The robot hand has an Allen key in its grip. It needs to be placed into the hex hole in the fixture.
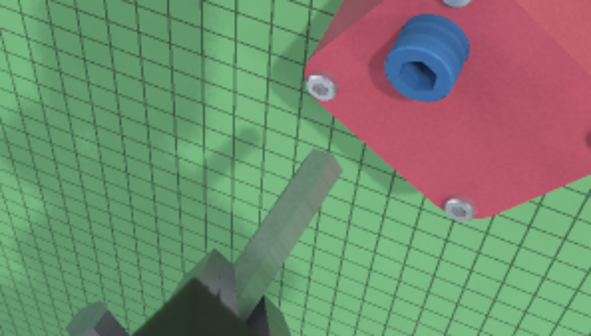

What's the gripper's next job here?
Tilt the Allen key's tail end 3.9 degrees right and 3.6 degrees away from the camera, pivoting on its leading end. Turn it 19.5 degrees counterclockwise, as seen from its tail end. Shift the Allen key 6.9 mm right and 2.1 mm towards the camera. Then push it straight in.
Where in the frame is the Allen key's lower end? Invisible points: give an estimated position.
(324, 163)
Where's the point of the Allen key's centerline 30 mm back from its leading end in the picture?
(237, 295)
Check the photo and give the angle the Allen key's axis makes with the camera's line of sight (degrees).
50.3 degrees
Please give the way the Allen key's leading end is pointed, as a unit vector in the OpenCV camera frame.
[0.48, -0.75, 0.45]
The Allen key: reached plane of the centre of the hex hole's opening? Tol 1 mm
No
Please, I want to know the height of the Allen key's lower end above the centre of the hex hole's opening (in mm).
23.1 mm
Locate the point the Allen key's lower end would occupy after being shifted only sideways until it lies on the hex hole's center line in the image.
(366, 175)
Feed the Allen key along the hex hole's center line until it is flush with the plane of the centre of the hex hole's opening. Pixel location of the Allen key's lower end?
(377, 65)
